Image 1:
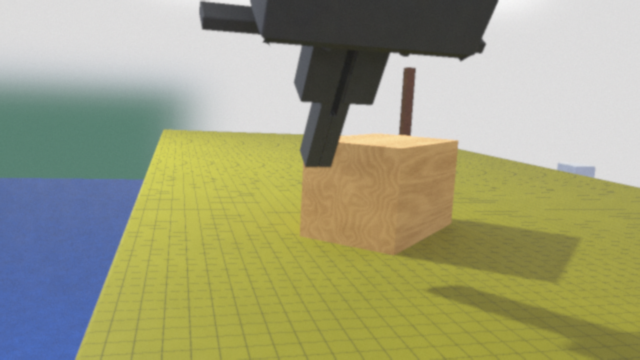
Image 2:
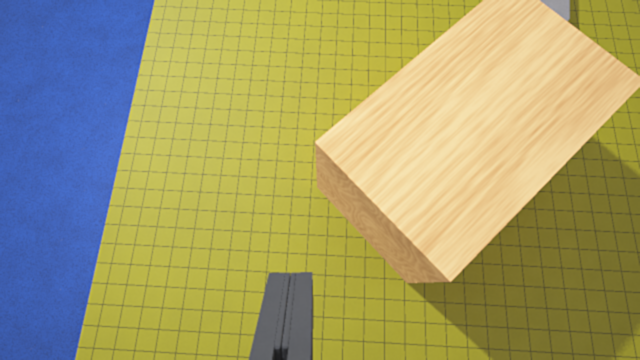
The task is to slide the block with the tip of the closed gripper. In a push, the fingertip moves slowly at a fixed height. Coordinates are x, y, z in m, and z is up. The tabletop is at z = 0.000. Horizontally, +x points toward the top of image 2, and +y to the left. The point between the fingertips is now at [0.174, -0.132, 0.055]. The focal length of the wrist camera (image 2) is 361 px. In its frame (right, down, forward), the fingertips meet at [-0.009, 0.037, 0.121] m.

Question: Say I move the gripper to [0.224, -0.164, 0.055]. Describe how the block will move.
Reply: It slides, and turns clockwise by about 10° (seen from above).
